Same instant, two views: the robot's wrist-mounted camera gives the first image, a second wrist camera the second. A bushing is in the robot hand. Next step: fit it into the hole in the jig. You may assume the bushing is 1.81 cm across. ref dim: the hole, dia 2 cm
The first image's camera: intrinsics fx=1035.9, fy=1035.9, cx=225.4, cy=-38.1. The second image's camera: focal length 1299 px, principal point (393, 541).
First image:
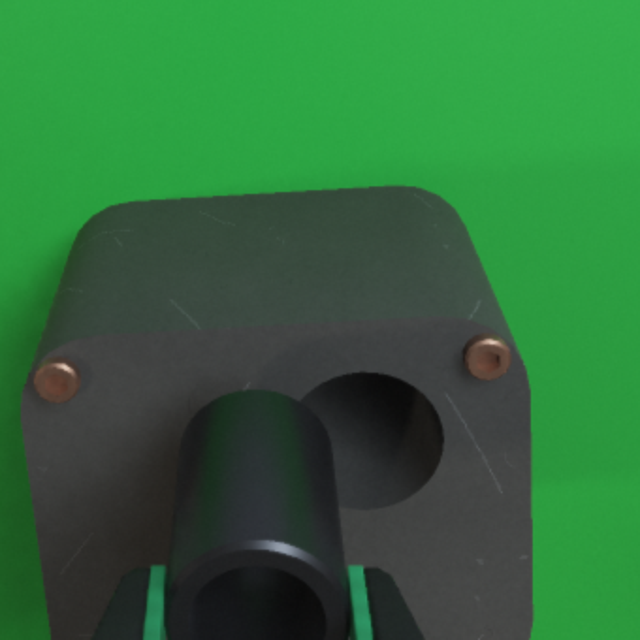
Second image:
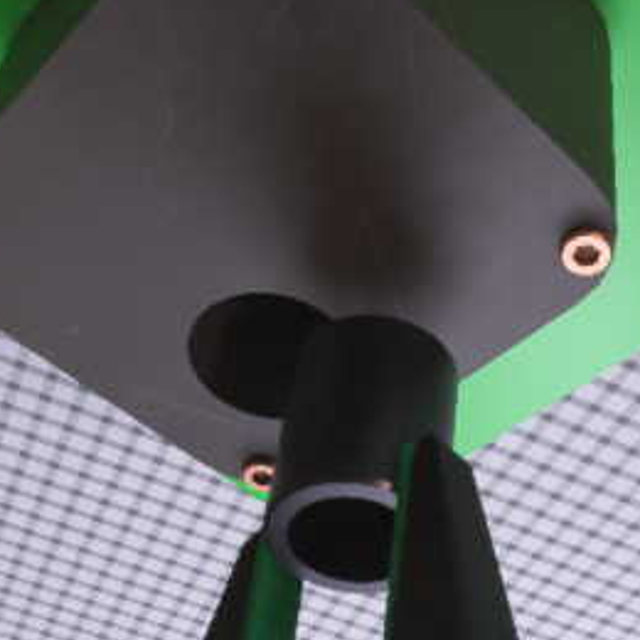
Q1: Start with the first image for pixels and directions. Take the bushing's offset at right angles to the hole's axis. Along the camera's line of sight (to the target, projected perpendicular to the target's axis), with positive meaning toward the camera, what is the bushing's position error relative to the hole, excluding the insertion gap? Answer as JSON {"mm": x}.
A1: {"mm": 5.5}
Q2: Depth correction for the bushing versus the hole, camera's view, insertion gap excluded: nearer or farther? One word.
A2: farther
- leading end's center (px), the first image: (255, 457)
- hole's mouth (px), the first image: (364, 442)
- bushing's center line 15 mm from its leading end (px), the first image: (256, 557)
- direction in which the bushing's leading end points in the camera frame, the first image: [0.02, -0.23, 0.97]
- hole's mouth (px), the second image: (272, 359)
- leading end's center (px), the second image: (376, 378)
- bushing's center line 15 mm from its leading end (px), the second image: (361, 479)
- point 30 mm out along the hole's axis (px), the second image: (229, 558)
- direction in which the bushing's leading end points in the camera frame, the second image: [0.09, -0.77, 0.63]
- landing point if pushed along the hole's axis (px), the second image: (383, 327)
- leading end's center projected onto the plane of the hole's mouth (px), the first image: (255, 411)
